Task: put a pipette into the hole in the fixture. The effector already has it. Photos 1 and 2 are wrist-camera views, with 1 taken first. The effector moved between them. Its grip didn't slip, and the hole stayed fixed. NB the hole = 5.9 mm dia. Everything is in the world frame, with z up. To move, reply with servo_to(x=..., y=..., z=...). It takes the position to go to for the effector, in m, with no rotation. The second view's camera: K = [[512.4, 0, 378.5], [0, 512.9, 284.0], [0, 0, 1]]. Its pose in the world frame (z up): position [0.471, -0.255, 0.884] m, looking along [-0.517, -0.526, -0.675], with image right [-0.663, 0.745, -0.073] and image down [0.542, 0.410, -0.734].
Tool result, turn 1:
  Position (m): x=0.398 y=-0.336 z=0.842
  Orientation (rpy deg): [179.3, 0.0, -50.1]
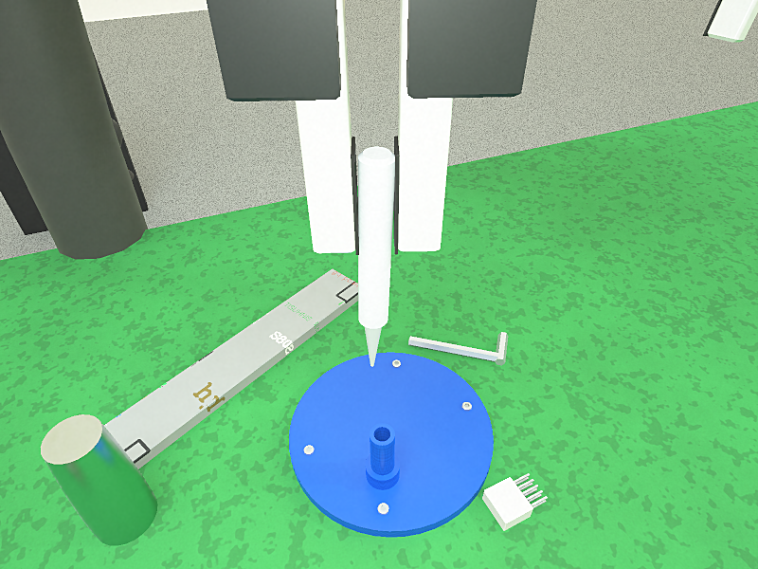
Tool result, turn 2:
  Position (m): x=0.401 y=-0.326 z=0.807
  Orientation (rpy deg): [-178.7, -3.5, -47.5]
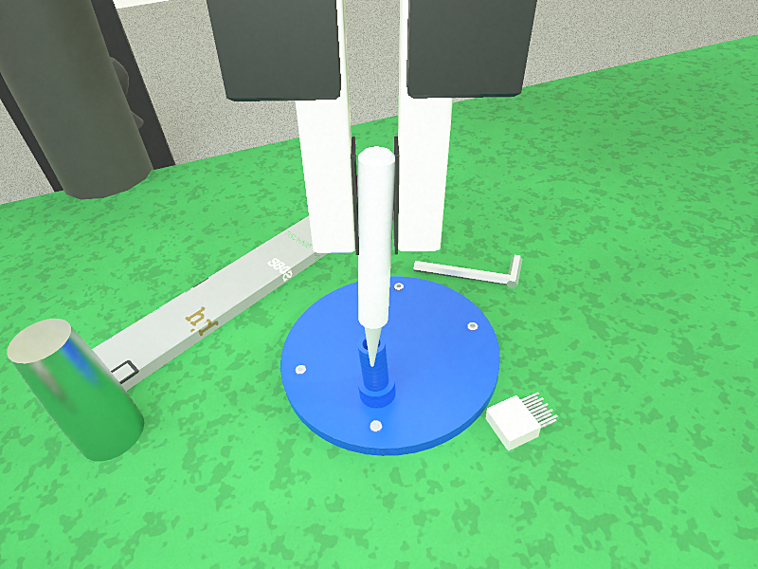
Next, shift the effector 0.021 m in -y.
servo_to(x=0.401, y=-0.347, z=0.807)
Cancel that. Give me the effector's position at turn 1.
x=0.398 y=-0.336 z=0.842
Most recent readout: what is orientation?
[-178.7, -3.5, -47.5]
